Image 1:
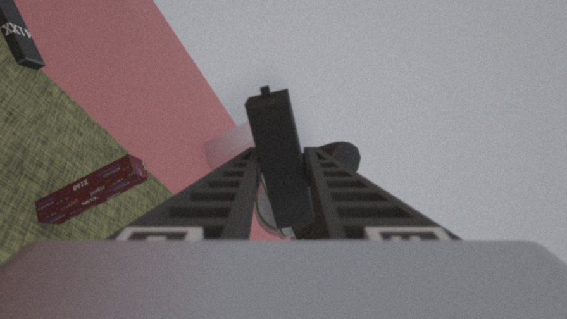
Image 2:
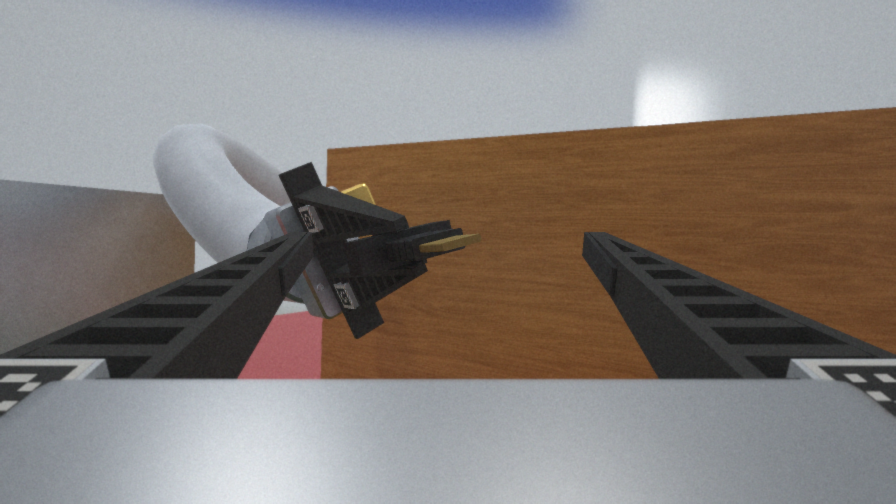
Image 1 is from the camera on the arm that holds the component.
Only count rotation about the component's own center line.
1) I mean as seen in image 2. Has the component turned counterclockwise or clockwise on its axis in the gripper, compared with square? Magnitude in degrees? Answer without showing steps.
Clockwise, 13°
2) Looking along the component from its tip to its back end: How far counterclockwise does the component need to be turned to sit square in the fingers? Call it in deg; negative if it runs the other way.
13
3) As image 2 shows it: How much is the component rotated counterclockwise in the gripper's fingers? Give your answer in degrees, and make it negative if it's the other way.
-13
